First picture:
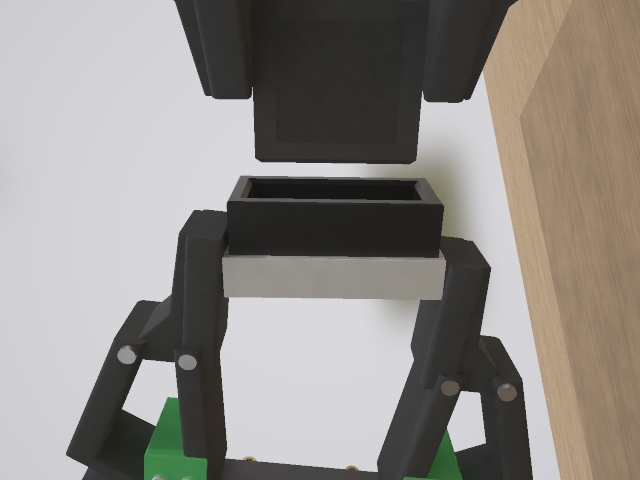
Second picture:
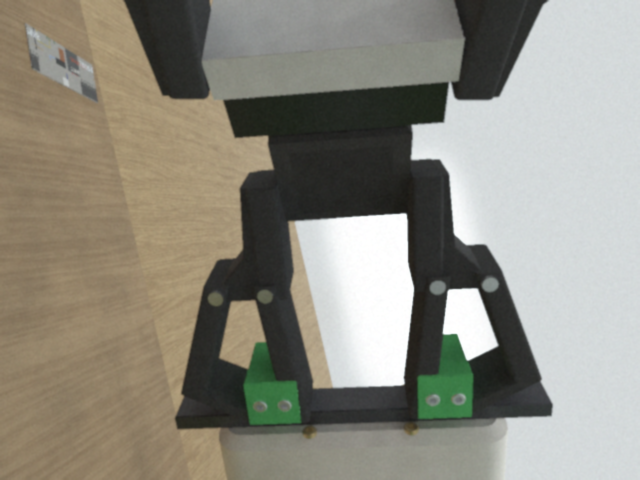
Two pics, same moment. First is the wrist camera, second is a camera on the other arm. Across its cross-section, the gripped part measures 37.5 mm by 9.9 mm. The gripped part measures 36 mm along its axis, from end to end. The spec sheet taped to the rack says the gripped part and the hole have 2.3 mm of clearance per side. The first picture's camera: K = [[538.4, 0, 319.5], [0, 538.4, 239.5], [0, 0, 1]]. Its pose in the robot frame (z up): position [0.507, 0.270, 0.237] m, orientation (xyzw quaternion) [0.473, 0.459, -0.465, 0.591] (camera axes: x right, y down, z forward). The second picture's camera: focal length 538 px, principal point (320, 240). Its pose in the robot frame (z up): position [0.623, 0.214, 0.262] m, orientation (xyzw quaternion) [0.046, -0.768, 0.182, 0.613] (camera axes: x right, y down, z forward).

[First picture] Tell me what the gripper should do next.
It's lined up and straight, so slide it straight in.
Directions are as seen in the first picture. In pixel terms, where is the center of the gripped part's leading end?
(335, 159)
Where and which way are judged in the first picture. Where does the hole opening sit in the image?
(334, 188)
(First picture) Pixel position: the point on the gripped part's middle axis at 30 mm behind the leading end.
(338, 26)
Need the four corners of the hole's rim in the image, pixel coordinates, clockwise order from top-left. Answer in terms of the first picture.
(252, 179), (414, 181), (424, 199), (245, 196)
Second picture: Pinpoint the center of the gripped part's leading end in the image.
(338, 122)
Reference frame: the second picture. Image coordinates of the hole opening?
(336, 100)
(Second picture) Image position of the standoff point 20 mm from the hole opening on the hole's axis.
(341, 156)
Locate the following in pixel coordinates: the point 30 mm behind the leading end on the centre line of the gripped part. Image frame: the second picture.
(345, 195)
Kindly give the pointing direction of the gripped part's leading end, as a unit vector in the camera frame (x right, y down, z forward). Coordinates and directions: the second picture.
[-0.09, -0.57, -0.82]
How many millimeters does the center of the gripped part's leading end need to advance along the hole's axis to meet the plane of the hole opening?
7.4 mm
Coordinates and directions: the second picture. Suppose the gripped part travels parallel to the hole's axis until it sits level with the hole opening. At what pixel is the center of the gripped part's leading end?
(336, 100)
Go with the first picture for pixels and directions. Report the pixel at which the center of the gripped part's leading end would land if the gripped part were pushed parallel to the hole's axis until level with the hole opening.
(334, 188)
